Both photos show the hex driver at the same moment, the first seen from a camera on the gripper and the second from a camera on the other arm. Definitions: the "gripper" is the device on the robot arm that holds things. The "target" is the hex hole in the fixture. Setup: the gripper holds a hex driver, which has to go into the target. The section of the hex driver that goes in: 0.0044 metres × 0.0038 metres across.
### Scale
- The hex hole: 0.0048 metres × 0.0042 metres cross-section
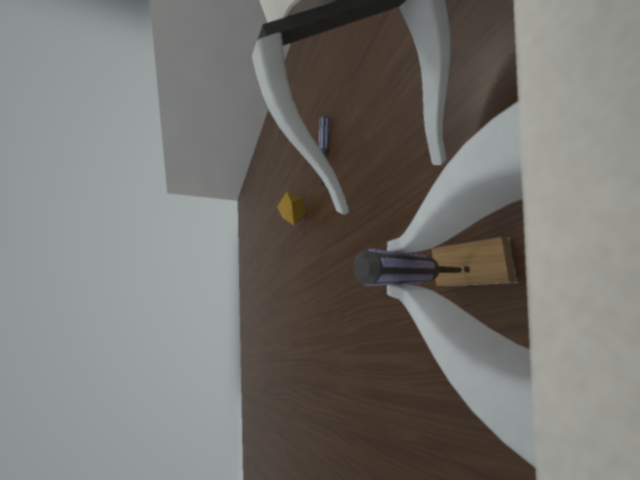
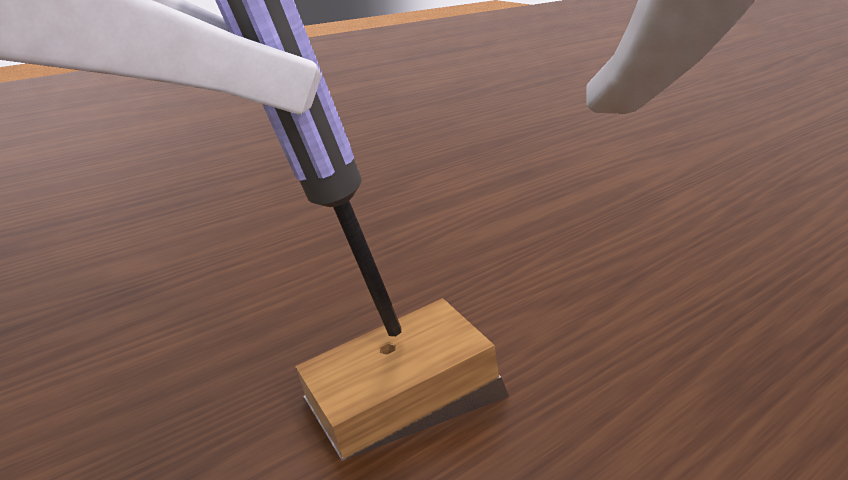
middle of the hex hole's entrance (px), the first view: [466, 269]
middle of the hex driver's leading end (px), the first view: [458, 270]
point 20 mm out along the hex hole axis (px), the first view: [451, 269]
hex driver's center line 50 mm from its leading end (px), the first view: [426, 269]
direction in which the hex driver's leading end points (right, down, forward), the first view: [0.72, 0.09, 0.69]
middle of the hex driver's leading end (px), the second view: [395, 332]
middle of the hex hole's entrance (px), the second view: [387, 348]
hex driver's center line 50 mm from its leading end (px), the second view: [333, 184]
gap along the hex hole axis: 3.9 mm
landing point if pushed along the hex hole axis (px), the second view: [397, 342]
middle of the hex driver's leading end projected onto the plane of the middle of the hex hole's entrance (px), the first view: [461, 270]

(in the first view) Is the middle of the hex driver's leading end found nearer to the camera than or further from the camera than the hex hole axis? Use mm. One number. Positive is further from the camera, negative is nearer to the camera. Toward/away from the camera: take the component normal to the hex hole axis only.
3.5

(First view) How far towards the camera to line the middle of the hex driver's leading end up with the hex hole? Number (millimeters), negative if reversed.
3.5

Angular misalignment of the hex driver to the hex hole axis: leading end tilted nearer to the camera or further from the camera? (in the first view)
further

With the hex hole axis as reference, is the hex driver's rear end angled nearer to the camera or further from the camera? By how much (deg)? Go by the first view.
nearer, 8°

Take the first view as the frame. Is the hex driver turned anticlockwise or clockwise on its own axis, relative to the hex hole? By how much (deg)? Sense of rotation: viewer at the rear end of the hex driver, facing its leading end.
anticlockwise, 6°

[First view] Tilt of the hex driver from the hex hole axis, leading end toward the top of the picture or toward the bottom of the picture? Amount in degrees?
0°

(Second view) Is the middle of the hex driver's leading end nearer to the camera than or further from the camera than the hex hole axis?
further

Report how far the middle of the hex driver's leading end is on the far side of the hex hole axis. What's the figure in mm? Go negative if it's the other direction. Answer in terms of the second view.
1.2
